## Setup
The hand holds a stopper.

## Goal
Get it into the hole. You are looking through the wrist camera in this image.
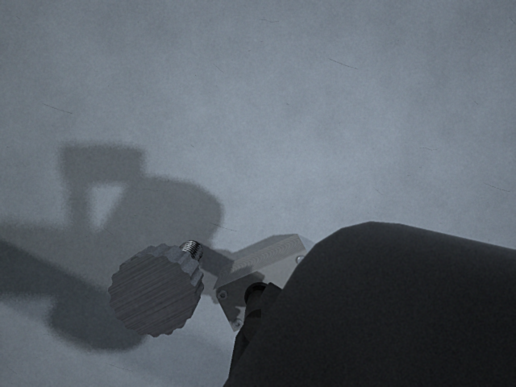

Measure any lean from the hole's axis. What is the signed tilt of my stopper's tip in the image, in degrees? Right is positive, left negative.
-3°

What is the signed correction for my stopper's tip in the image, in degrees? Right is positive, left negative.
3°

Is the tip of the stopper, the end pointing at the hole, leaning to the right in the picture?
No

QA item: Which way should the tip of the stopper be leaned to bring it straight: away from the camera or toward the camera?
The tip should be leaned 10° toward the camera.

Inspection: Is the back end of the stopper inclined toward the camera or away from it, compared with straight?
The back end is inclined 10° toward the camera.

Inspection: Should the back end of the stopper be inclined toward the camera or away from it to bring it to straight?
The back end should be inclined 10° away from the camera.
